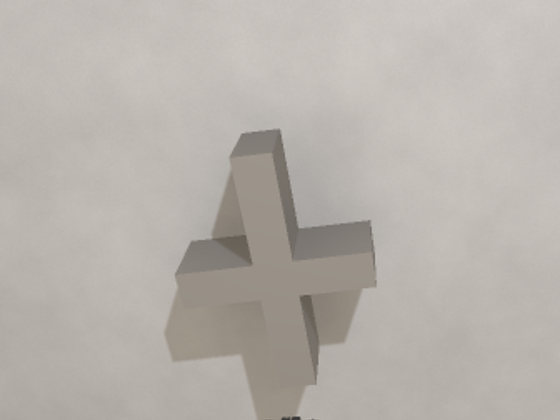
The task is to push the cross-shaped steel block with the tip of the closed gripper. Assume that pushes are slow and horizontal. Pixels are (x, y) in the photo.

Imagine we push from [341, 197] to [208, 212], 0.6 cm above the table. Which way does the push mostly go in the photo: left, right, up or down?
left

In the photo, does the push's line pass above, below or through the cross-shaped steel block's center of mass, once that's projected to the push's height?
Above it

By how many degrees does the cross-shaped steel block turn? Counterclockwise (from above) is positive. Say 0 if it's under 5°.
42
